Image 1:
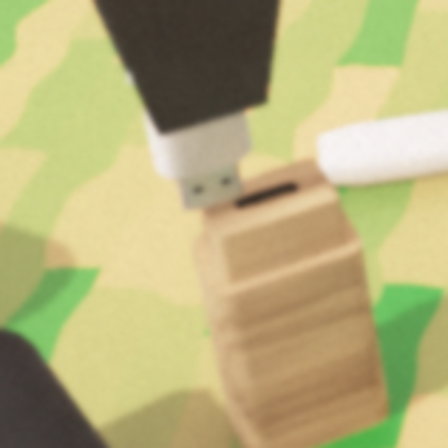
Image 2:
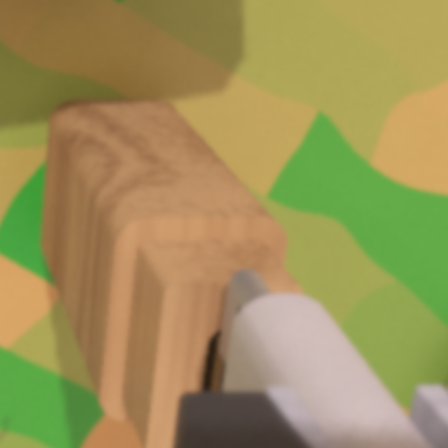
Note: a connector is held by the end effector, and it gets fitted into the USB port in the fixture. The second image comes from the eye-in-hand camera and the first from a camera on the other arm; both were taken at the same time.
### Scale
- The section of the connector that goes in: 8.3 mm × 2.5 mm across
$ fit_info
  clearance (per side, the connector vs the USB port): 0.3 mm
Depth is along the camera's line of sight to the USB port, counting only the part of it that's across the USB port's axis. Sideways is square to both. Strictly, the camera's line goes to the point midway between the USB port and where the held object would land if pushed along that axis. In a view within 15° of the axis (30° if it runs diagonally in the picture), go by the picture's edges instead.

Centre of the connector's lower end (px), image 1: (213, 200)
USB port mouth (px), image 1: (267, 195)
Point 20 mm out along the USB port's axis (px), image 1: (243, 70)
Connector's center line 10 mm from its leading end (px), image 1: (201, 139)
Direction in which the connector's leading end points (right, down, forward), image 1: [0.03, 0.83, 0.56]
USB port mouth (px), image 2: (221, 375)
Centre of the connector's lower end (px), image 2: (239, 314)
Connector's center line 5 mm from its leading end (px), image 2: (261, 350)
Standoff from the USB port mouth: 0.2 cm
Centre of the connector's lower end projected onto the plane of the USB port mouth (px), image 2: (229, 300)
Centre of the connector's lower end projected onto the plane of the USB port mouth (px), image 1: (216, 213)
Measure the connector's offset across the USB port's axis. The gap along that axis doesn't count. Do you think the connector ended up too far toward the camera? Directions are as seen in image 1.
Yes
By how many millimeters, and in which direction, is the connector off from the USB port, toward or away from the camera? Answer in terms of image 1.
1 mm toward the camera
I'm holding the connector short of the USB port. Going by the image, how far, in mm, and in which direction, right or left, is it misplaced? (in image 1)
7 mm, left
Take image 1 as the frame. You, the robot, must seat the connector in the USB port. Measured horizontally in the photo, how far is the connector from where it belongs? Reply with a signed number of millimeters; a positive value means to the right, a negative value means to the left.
-7 mm
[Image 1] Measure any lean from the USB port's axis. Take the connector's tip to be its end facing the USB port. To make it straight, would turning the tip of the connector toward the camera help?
Yes
